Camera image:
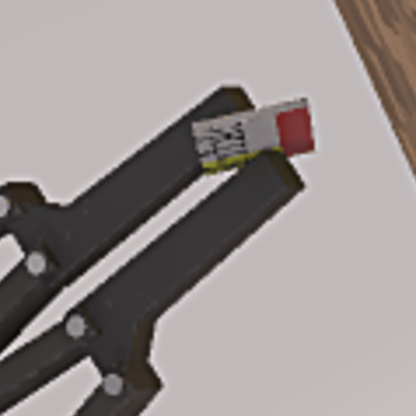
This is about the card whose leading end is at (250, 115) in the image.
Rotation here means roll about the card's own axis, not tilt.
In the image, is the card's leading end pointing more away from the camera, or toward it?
Toward
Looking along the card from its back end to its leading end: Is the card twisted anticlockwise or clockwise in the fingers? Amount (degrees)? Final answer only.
20° anticlockwise
